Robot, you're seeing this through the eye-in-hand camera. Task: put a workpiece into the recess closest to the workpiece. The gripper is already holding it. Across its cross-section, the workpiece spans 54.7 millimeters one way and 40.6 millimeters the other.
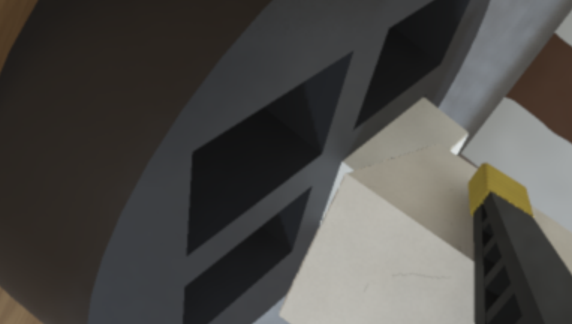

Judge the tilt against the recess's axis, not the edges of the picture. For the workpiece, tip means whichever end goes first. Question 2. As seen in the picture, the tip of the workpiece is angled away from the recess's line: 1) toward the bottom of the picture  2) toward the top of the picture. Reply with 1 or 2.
1
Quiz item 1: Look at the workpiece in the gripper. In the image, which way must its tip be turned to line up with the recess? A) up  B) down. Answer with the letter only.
A
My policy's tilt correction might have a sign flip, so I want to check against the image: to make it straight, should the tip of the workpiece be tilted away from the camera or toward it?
The tip should be tilted toward the camera.
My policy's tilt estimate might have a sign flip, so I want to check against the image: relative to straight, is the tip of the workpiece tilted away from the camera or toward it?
The tip is tilted away from the camera.
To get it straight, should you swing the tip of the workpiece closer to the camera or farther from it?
closer
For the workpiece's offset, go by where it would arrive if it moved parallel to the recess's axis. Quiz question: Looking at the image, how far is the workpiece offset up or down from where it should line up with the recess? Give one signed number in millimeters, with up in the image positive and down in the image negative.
+1.9 mm
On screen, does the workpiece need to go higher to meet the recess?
No
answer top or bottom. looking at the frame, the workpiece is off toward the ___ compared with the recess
top
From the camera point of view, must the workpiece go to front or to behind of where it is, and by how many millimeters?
To behind, 1.6 mm
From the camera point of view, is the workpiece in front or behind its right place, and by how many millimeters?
In front, 1.6 mm
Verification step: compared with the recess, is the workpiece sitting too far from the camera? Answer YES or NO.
NO
